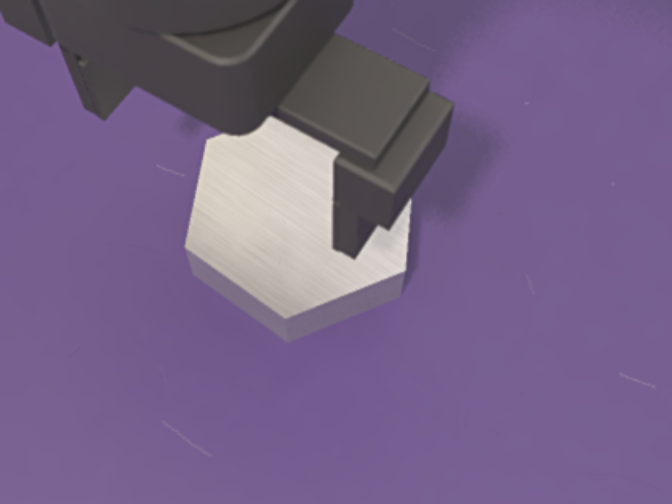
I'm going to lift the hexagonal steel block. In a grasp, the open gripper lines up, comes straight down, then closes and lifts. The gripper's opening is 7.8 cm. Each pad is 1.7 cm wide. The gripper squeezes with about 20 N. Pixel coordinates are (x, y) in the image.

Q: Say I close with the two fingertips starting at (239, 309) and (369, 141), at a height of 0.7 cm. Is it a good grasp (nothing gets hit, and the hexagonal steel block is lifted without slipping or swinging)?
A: Yes.
